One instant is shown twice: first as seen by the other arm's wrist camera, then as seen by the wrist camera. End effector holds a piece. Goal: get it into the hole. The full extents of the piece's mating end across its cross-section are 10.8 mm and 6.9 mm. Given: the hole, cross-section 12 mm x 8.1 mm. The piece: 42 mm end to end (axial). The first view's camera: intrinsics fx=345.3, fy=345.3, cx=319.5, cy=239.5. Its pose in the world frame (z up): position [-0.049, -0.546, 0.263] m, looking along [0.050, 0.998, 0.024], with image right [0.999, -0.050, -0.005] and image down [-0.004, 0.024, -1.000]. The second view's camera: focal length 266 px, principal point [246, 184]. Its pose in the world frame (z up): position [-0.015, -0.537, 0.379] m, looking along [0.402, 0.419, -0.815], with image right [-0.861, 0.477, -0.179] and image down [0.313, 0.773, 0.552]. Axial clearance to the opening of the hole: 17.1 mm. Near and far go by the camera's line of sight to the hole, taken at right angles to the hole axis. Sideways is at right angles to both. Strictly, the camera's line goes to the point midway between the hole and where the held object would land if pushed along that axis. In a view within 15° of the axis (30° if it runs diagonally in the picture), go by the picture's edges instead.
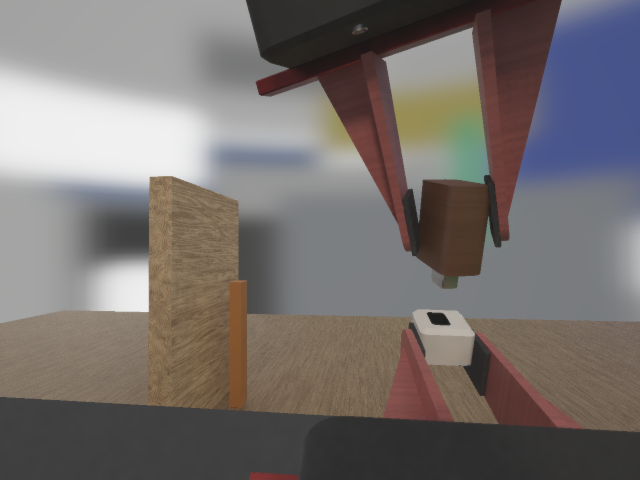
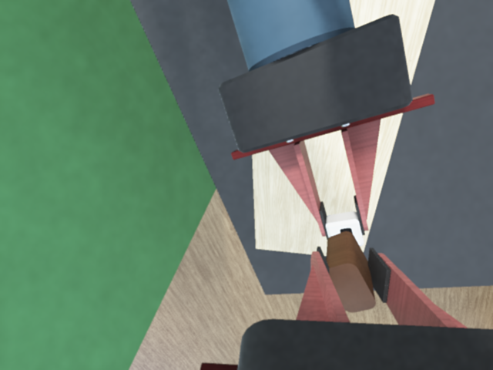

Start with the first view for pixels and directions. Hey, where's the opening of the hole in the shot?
[438, 318]

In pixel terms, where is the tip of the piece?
[443, 284]

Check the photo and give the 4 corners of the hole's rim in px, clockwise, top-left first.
[425, 312], [443, 312], [451, 325], [432, 324]

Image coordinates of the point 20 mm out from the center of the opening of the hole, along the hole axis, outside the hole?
[442, 275]

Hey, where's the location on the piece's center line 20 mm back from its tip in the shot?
[448, 238]

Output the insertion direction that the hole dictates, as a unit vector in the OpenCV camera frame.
[-0.01, 0.97, 0.26]

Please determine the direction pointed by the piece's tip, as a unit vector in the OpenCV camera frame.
[-0.01, 0.97, 0.26]

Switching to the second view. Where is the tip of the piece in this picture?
[347, 245]

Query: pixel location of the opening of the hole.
[347, 235]

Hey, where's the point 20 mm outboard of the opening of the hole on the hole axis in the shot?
[348, 250]

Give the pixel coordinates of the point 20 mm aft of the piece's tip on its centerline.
[348, 263]

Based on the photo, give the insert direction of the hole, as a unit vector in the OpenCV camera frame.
[0.31, -0.31, 0.90]

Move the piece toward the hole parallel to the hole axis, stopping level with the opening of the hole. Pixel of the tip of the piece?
[346, 233]

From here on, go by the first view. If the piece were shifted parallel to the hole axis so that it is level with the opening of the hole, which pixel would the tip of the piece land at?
[439, 320]

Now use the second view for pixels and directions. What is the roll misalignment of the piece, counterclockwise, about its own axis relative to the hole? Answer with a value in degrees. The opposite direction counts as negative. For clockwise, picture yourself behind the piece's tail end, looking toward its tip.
13.0

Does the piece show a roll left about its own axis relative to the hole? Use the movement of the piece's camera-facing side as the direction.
yes

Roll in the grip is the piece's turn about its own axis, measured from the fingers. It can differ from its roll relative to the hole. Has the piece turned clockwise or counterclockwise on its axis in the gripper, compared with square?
counterclockwise

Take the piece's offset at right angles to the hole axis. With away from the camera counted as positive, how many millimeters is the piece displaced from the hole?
-2.1 mm

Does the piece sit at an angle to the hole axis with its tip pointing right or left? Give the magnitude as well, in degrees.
0.1 degrees right
